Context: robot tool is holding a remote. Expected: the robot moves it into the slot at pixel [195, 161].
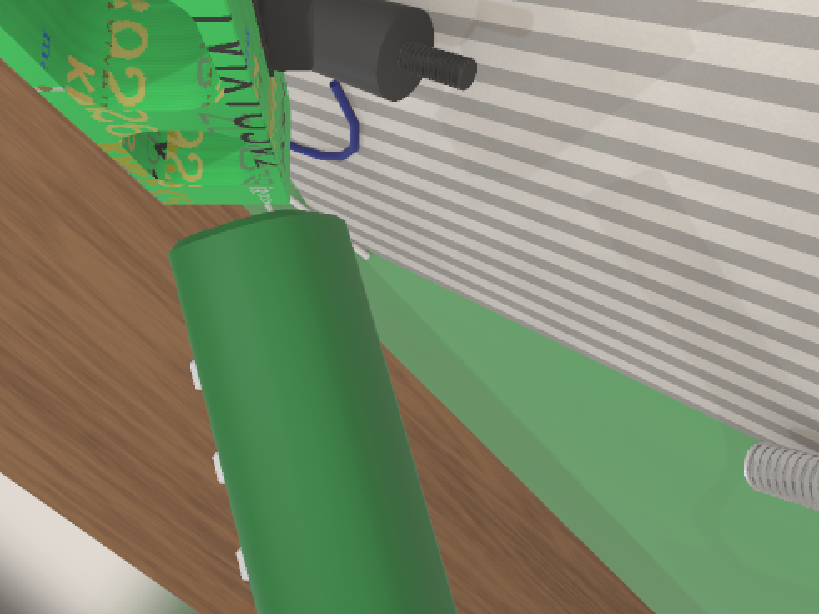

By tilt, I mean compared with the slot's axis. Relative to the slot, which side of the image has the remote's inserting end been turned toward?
Left

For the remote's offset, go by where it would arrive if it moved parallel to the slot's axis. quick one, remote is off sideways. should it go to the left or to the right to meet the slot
to the left

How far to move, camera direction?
16.9 mm away from the camera.

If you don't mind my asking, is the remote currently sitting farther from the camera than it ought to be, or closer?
closer

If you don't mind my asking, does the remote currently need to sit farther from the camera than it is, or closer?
farther

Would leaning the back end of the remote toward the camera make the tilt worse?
No
